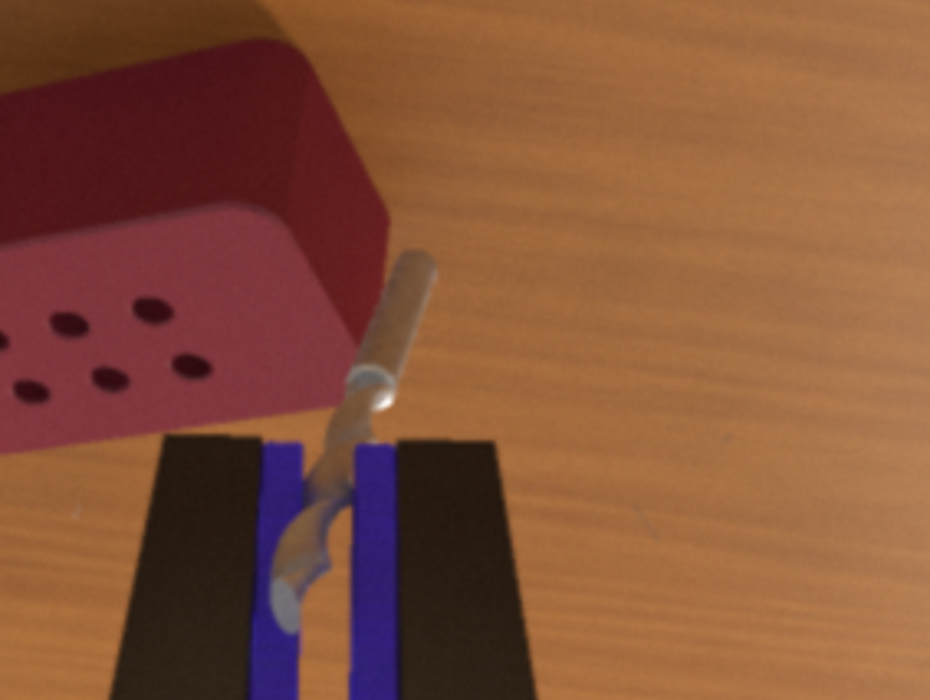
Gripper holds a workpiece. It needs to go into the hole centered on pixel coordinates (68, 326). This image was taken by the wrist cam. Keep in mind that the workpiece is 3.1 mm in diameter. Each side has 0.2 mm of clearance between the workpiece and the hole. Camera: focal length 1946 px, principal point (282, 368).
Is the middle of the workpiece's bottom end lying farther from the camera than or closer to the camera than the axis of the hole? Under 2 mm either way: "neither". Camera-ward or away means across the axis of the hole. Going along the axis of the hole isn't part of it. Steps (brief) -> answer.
Leading end at (416, 267), hole at (68, 326)
Gap along the axis ≈ 4.8 mm
Pushed straight in, it lands at (420, 217)
Its miss has a component of 164.7 px closer to the camera
Scale that way ≈ 8.17 px/mm
Offset = 164.7 / 8.17 = 20.2 mm
Answer: Closer
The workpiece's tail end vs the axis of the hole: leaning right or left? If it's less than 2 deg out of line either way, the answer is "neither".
Left
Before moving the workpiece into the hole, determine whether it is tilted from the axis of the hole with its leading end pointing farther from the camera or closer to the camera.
Farther
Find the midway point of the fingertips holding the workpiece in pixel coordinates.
(327, 498)
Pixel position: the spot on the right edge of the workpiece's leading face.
(437, 272)
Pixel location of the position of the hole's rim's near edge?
(68, 313)
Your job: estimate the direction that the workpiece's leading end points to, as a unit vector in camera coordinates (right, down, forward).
[0.19, -0.38, 0.90]
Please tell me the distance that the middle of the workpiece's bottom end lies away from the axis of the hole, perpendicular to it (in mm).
32.4 mm
